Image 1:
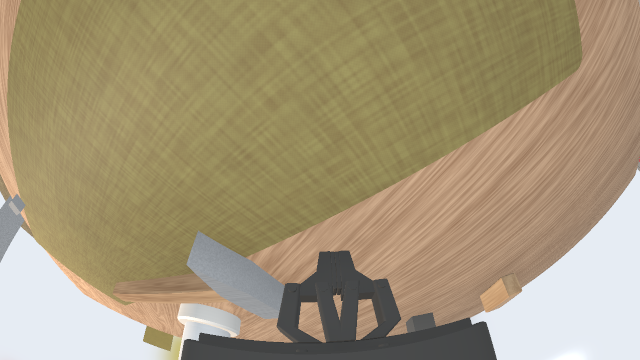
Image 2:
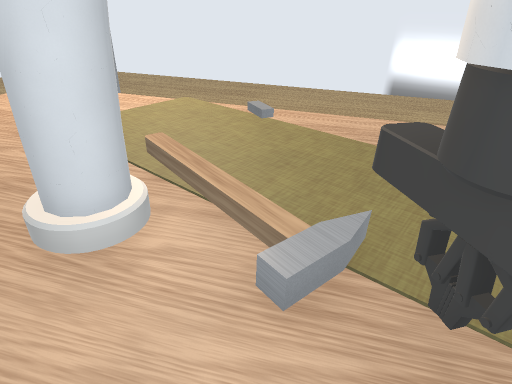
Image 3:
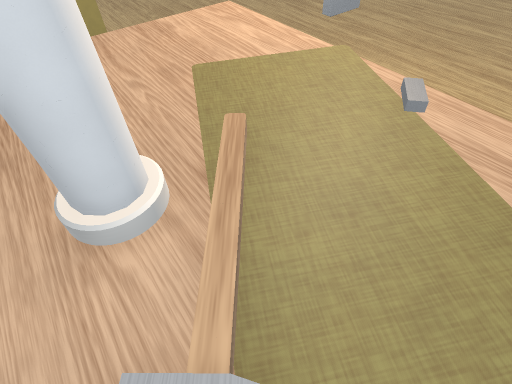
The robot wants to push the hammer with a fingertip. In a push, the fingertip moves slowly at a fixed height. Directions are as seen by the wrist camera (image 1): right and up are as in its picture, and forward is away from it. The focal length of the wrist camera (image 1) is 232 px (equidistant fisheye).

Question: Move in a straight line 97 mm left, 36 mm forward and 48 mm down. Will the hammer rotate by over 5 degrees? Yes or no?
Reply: Yes

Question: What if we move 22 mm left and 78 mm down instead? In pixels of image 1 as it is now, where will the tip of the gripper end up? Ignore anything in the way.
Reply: [299, 356]
